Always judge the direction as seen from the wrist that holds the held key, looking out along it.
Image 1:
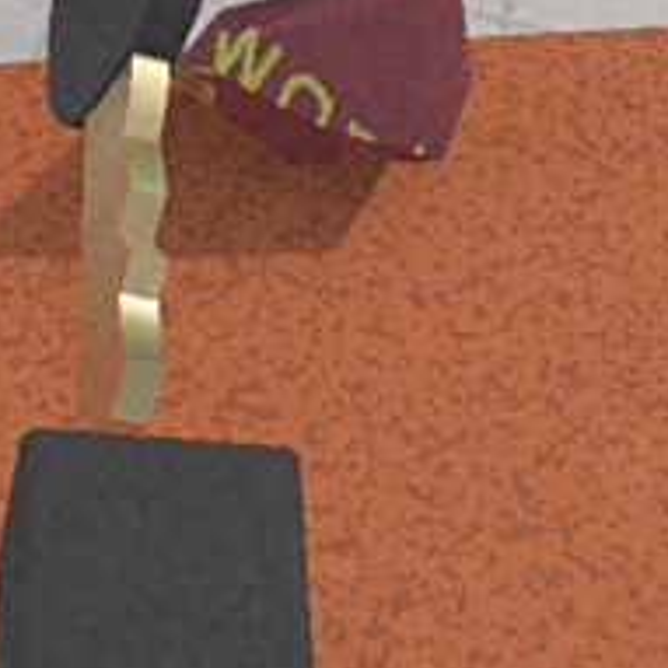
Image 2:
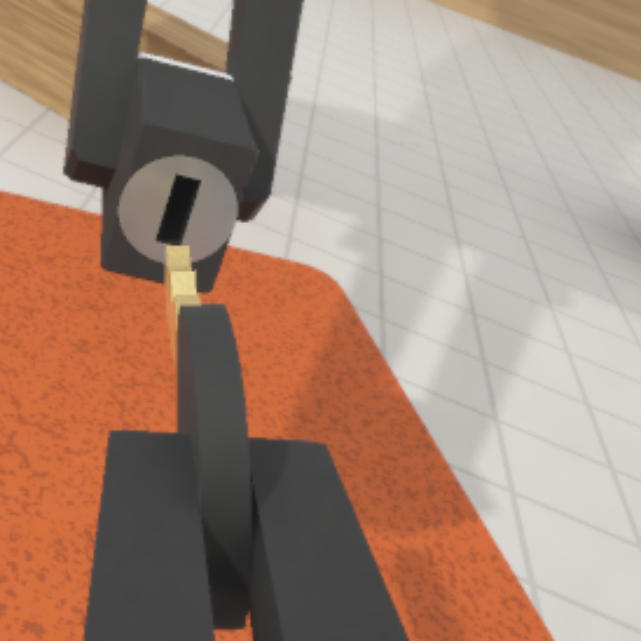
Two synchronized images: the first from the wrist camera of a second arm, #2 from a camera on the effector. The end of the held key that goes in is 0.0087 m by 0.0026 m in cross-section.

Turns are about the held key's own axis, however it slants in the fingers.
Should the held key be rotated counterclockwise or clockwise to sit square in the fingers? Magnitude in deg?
5.2 degrees clockwise
